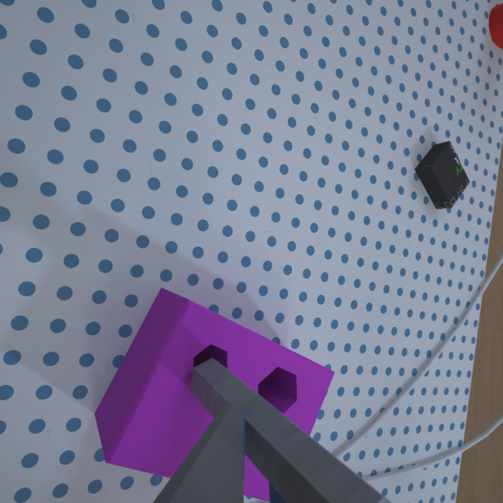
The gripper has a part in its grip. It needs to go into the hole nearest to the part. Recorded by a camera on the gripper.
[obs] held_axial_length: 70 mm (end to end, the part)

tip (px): [208, 378]
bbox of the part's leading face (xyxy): [190, 358, 226, 398]
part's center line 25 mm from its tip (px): [244, 413]
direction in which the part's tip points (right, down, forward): [-0.49, -0.07, 0.87]
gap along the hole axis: 2.6 mm
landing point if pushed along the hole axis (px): [205, 376]
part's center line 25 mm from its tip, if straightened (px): [243, 409]
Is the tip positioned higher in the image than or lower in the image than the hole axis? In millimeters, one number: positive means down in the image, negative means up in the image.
+3.6
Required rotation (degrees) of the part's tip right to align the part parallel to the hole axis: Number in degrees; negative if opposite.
+1.2
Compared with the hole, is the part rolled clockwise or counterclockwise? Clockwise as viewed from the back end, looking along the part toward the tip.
clockwise
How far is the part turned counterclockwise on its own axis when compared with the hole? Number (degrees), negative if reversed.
-11.7
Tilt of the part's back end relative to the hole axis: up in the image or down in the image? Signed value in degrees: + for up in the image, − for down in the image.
-2.9
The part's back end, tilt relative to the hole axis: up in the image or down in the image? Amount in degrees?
down, 2.9°
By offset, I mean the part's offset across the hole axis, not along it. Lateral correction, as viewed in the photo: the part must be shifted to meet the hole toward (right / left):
Right
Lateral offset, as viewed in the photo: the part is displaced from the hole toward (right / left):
Left
